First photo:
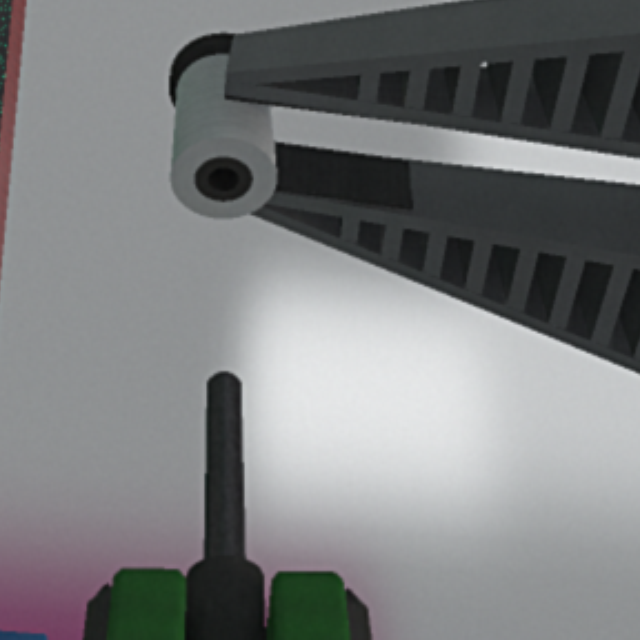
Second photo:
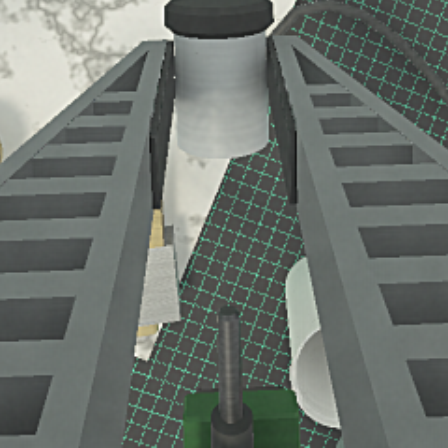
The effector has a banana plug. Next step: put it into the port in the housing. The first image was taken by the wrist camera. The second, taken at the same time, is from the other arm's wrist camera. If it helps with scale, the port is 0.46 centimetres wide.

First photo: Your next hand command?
It's lined up and straight, so push it straight in.
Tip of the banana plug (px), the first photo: [224, 379]
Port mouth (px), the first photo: [223, 179]
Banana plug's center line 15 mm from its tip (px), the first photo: [224, 538]
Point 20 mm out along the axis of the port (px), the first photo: [223, 304]
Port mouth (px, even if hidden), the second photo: [223, 139]
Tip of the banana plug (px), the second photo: [228, 310]
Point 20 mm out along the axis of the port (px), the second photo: [226, 256]
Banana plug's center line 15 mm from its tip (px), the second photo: [231, 399]
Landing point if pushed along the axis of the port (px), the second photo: [223, 139]
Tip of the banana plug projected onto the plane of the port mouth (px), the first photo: [223, 179]
